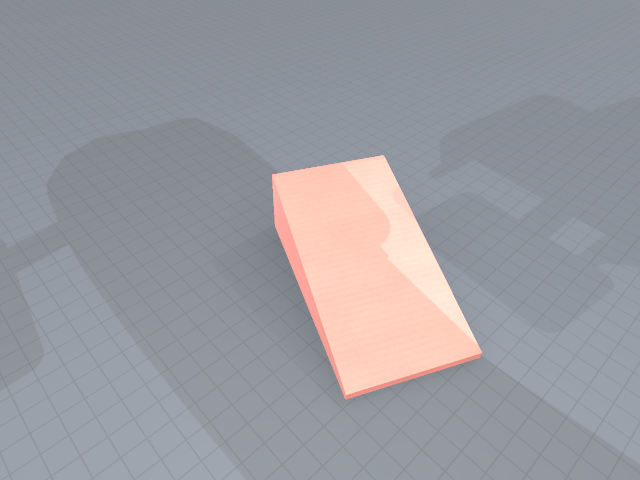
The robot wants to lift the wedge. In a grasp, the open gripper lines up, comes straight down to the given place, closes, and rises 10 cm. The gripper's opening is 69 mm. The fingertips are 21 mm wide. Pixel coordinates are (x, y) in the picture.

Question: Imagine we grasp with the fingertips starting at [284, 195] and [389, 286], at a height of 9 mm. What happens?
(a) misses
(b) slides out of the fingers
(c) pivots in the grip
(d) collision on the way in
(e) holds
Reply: d
